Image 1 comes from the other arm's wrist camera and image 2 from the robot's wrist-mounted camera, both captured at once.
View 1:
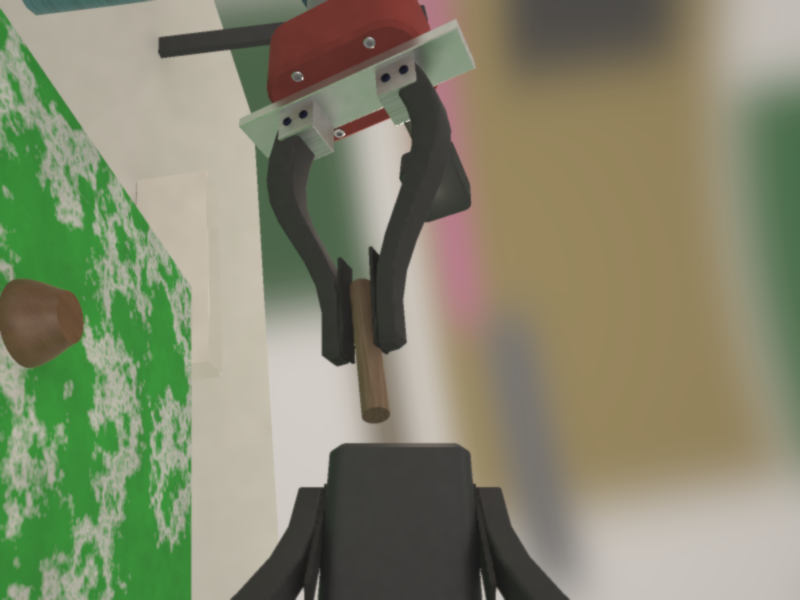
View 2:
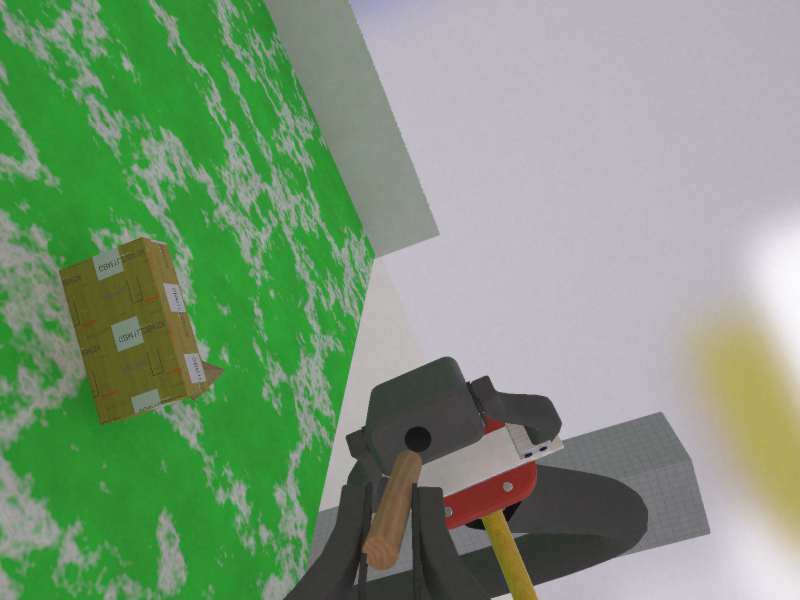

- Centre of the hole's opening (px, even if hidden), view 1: (390, 455)
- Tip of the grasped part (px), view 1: (375, 415)
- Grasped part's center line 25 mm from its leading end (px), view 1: (368, 350)
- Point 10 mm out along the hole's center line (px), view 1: (390, 424)
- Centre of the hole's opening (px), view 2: (417, 439)
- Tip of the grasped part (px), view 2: (408, 463)
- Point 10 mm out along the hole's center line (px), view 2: (418, 450)
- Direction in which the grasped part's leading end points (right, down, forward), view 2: [0.13, -0.12, 0.98]
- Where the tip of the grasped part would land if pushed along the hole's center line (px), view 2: (408, 449)
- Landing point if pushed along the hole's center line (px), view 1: (374, 452)

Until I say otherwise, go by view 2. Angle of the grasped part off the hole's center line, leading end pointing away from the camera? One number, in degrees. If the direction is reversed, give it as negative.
1

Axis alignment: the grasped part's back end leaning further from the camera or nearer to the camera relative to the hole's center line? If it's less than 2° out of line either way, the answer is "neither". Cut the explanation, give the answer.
neither

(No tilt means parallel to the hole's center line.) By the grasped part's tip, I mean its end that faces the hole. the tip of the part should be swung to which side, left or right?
left

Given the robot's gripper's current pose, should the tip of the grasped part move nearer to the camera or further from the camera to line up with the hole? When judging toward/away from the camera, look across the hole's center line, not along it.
Nearer

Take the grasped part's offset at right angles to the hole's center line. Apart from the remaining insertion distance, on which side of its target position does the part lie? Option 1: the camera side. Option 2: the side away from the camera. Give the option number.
2

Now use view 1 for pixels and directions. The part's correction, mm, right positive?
4.4 mm

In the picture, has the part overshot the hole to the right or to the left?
It has overshot to the left.
